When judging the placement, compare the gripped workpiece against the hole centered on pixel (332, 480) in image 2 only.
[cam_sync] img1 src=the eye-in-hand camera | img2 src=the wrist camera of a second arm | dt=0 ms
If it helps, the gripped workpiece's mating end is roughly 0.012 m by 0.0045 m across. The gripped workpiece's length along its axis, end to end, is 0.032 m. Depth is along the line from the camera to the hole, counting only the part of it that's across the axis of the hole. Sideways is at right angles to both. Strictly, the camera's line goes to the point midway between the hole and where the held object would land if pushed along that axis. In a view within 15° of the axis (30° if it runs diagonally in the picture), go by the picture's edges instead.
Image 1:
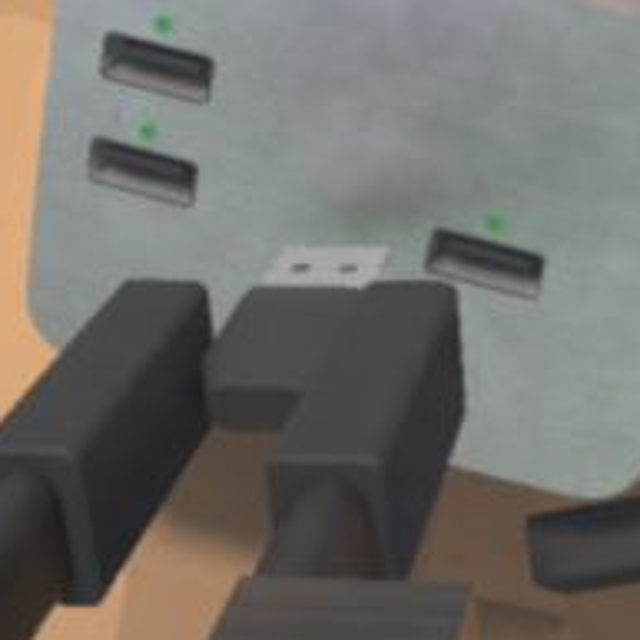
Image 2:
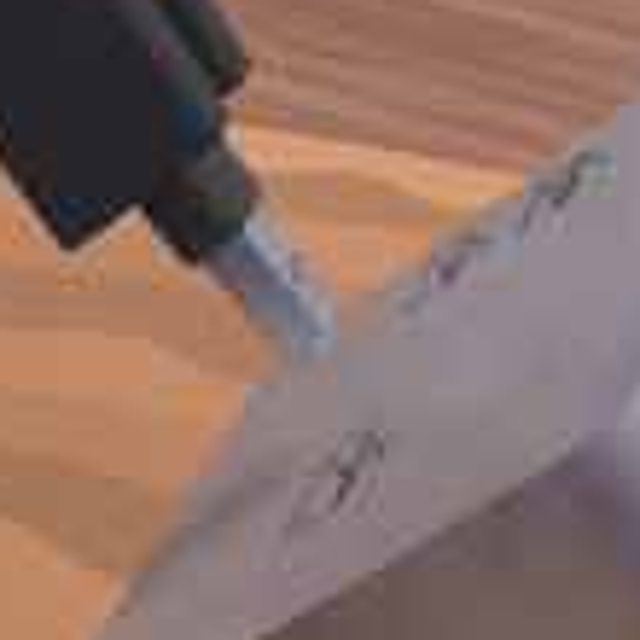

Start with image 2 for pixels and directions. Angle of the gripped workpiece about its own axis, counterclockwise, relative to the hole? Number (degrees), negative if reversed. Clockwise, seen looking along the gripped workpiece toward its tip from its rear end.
15.6

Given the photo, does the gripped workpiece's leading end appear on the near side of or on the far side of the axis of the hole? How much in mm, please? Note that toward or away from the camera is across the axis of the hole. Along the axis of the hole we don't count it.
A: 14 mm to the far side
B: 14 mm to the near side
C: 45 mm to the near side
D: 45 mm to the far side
A

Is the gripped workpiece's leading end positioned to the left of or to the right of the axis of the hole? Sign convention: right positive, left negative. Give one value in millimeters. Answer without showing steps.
7

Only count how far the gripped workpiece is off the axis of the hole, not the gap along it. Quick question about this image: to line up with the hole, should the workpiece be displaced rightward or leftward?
It should be displaced leftward.
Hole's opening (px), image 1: (484, 263)
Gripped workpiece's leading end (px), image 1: (339, 264)
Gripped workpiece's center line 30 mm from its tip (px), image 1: (266, 400)
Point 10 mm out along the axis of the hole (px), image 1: (469, 303)
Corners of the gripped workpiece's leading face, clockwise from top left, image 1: (285, 245), (389, 246), (393, 283), (289, 281)
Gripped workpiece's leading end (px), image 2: (316, 334)
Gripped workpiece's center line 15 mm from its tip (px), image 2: (204, 200)
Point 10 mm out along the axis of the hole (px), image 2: (254, 388)
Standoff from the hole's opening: 8 mm
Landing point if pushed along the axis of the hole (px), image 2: (370, 399)
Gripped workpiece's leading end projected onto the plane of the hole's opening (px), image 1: (354, 235)
